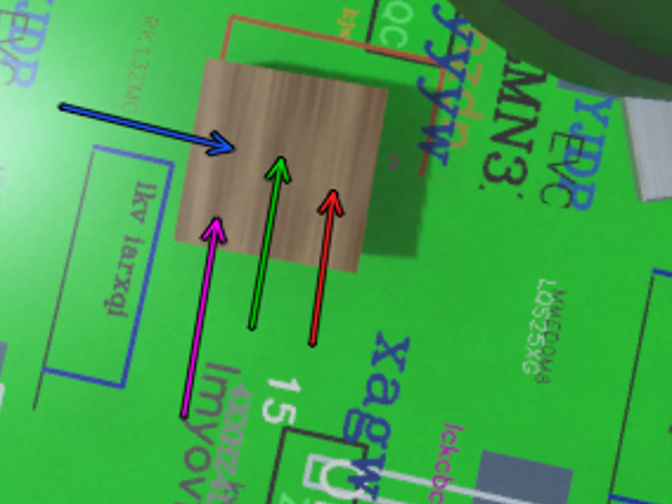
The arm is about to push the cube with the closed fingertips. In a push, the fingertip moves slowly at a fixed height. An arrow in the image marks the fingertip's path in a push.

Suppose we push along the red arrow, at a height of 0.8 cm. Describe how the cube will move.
It slides, and turns counterclockwise by about 25° (seen from above).
